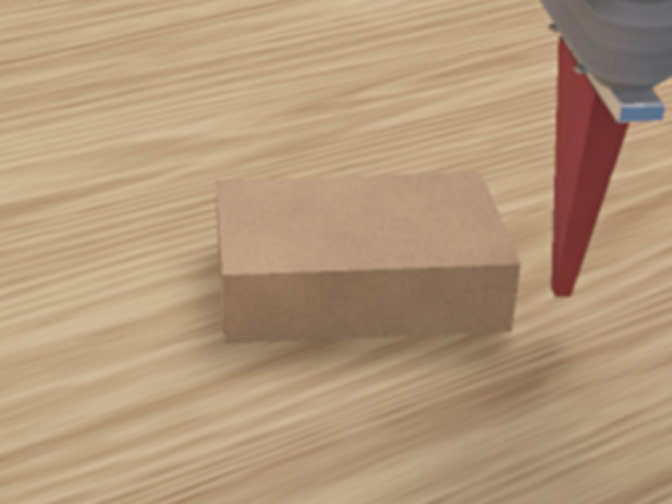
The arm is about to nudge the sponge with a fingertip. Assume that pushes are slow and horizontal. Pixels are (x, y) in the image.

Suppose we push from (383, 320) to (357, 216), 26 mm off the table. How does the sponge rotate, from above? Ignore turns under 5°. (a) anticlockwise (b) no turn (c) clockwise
b
